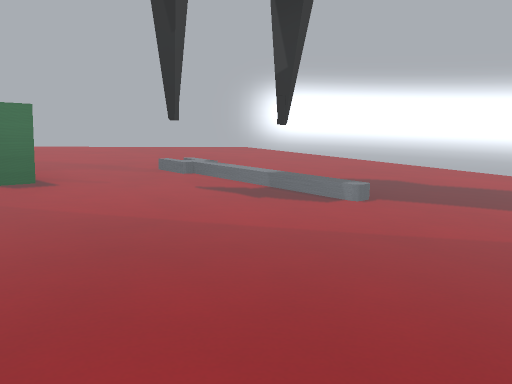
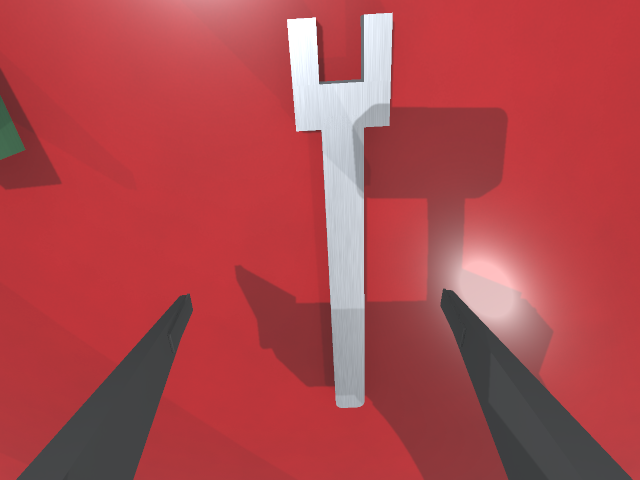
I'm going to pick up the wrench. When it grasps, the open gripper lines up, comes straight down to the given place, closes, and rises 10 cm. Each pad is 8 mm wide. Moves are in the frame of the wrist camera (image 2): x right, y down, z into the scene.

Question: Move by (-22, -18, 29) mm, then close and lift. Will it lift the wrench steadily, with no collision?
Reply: Yes.
